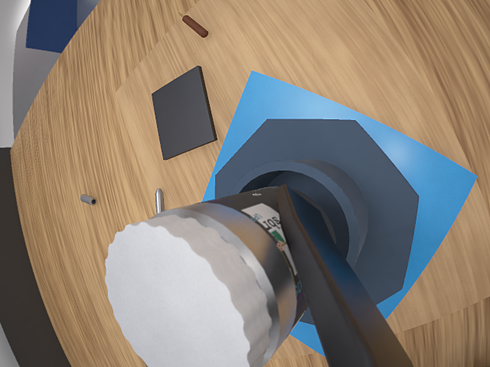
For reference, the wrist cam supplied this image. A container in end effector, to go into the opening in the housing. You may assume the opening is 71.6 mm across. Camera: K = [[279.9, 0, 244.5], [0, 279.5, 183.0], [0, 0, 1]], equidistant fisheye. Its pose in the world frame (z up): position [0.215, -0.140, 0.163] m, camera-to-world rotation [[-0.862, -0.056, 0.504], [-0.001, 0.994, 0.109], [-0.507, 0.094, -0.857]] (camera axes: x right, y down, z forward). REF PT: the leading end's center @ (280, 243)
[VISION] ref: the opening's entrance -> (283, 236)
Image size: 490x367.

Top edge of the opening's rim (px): (285, 170)
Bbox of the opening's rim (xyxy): [228, 170, 348, 296]
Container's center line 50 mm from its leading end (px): (229, 278)
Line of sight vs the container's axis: 28.7°
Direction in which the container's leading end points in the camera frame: [0.50, -0.09, 0.86]
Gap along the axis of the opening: 1.5 mm
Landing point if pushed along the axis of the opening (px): (281, 242)

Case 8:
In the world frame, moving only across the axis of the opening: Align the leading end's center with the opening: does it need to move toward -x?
Yes

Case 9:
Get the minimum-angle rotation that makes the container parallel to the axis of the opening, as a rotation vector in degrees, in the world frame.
[0, 0, 0]

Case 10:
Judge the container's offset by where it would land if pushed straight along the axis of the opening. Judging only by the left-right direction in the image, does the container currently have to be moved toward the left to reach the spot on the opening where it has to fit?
No

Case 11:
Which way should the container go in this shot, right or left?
It should go right.

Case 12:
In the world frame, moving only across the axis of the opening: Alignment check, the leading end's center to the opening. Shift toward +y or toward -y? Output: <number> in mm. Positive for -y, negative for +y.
3.8

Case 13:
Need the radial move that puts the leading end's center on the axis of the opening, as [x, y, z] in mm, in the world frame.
[-1.4, -3.8, 0.0]

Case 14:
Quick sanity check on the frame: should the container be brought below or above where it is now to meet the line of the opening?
Above
